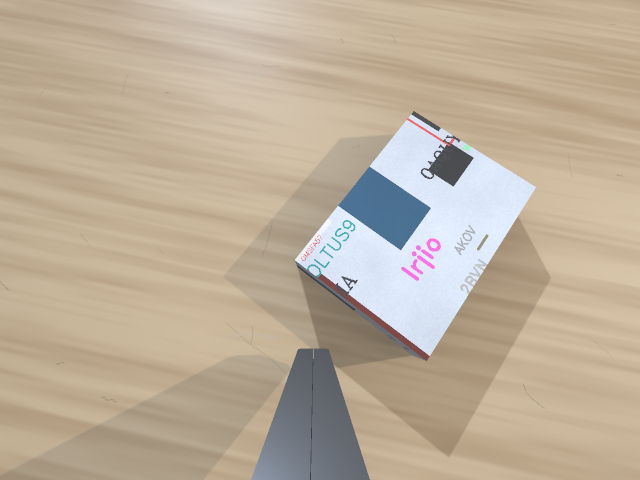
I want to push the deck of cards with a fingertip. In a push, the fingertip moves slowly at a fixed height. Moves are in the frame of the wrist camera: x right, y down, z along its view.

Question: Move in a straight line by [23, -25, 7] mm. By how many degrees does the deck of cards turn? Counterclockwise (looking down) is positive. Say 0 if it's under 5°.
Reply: 0
